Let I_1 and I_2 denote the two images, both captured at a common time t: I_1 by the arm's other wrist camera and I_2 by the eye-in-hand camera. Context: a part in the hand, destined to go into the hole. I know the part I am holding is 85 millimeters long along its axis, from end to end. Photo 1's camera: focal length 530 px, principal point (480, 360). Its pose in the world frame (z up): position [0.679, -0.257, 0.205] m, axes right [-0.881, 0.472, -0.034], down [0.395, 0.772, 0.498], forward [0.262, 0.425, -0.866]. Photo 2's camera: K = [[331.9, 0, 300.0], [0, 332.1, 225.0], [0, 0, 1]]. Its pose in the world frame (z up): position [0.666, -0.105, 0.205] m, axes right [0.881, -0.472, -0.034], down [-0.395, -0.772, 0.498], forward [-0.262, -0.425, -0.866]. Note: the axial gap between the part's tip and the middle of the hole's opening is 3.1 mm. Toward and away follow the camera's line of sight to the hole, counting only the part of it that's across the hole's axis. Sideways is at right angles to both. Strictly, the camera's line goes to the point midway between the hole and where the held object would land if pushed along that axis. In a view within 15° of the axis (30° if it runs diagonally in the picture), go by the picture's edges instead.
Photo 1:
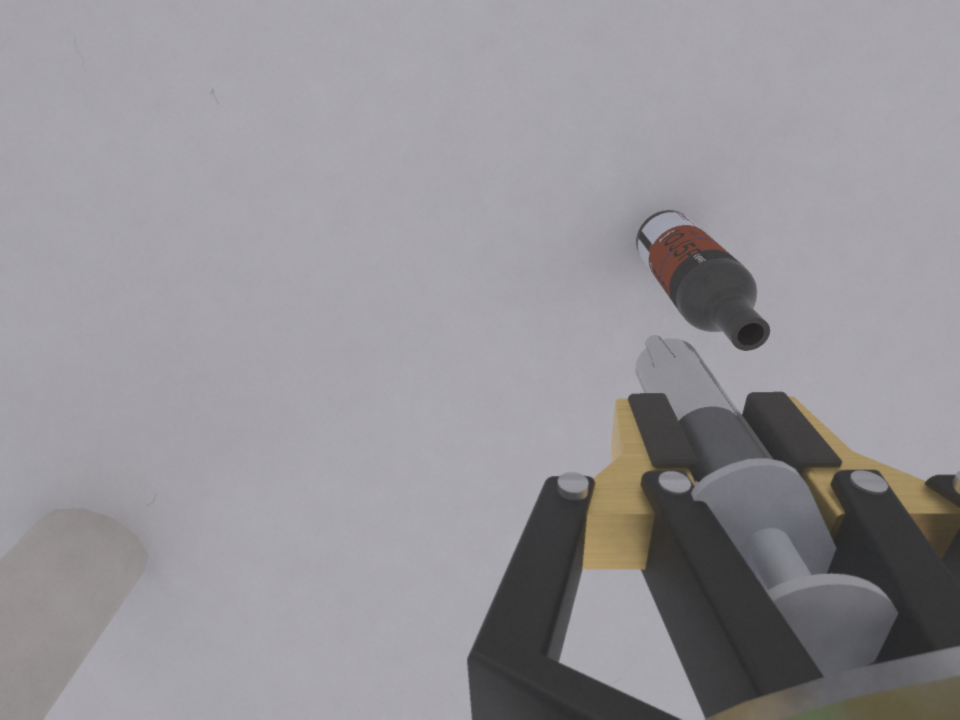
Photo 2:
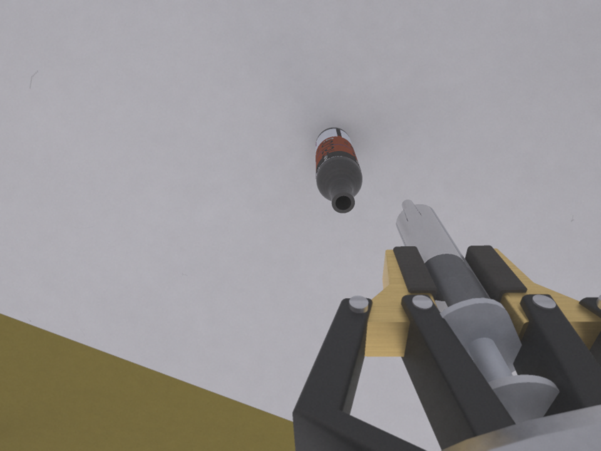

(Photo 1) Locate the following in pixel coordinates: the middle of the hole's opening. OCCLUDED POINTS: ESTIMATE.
(750, 334)
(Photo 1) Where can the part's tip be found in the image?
(653, 342)
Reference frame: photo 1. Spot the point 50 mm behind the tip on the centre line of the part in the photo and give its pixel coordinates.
(719, 459)
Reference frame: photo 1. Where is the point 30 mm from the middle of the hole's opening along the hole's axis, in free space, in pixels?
(806, 396)
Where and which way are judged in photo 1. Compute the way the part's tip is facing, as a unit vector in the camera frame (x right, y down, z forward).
[0.05, -0.45, 0.89]
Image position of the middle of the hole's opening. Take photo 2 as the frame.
(343, 203)
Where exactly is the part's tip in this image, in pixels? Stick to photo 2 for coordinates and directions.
(407, 204)
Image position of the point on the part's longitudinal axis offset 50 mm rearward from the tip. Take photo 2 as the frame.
(450, 287)
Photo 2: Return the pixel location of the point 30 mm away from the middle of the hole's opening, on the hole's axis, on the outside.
(349, 240)
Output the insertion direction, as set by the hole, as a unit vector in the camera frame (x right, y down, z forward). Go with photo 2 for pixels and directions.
[0.03, -0.50, 0.87]
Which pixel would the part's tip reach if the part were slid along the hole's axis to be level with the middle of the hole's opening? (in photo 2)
(405, 201)
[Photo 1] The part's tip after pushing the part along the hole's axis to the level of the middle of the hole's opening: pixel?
(650, 337)
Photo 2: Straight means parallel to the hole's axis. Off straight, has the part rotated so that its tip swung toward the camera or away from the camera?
Toward the camera
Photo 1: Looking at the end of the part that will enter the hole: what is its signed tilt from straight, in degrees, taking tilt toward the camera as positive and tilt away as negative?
-3°
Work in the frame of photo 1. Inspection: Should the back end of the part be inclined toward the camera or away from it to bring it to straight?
The back end should be inclined 3° away from the camera.
